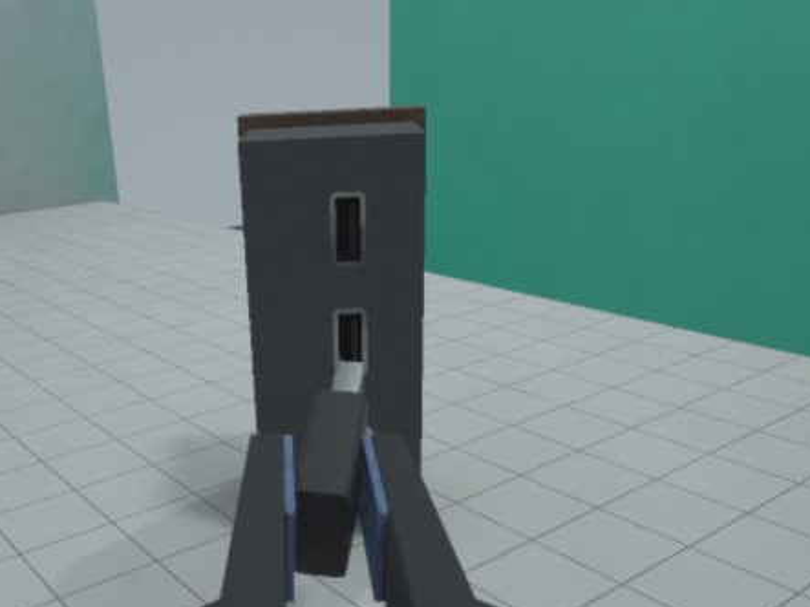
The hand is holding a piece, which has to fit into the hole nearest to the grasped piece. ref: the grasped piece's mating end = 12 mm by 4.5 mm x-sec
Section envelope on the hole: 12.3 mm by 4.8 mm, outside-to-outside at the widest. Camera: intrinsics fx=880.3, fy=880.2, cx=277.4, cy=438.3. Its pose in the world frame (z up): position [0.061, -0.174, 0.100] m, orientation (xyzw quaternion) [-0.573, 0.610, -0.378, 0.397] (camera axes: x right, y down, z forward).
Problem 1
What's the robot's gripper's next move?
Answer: Tilt the piece's rear end 8 deg right and 11 deg to the near side, pivoting on its tip. Twist it 3 deg counterclockwise, as seen from its rear end. Shift the piece 0.6 mm right. Then guide it straight in.

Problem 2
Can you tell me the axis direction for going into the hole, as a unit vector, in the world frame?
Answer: [1.00, -0.08, 0.00]

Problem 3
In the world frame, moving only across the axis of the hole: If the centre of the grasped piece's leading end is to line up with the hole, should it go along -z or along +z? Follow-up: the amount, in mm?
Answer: 0.4 mm -z

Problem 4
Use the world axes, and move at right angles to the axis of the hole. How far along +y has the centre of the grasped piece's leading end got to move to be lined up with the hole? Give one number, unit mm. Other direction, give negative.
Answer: -0.6

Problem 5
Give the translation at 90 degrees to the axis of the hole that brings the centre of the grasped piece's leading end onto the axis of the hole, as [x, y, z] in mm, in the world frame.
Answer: [-0.1, -0.6, -0.4]

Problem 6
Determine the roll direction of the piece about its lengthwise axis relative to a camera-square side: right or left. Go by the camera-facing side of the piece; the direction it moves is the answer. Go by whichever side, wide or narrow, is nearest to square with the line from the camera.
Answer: left

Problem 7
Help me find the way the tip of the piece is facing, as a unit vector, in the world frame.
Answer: [0.96, -0.22, 0.19]
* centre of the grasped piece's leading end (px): [350, 391]
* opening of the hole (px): [350, 342]
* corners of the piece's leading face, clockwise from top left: [337, 360], [364, 362], [362, 421], [336, 419]
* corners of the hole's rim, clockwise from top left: [337, 313], [361, 312], [362, 371], [339, 371]
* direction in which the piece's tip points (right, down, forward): [0.18, -0.57, 0.80]
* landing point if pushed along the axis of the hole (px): [347, 340]
